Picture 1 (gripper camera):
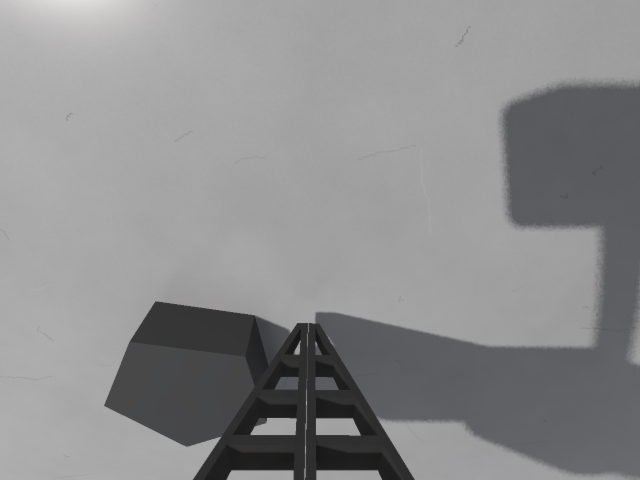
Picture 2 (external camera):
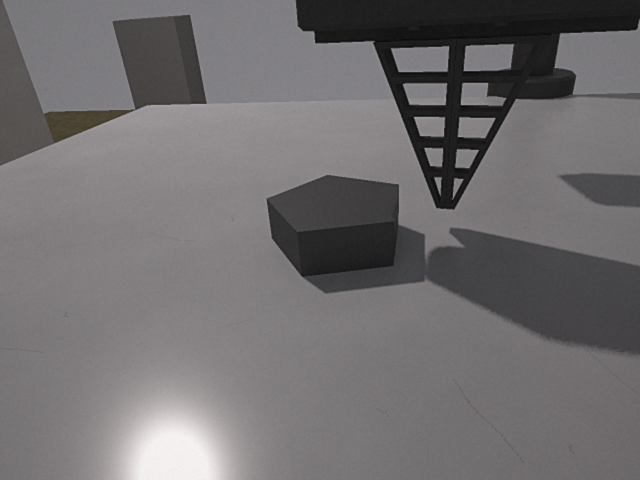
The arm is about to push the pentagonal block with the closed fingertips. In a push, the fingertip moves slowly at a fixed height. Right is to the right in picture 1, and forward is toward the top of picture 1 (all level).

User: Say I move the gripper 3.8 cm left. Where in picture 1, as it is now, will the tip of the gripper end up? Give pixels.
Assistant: (215, 330)

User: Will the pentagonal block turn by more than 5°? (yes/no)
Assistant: yes

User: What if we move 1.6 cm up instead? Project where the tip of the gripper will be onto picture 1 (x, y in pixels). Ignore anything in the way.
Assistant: (307, 360)

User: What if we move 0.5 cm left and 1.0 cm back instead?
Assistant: (297, 345)

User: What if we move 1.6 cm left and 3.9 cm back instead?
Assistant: (276, 390)
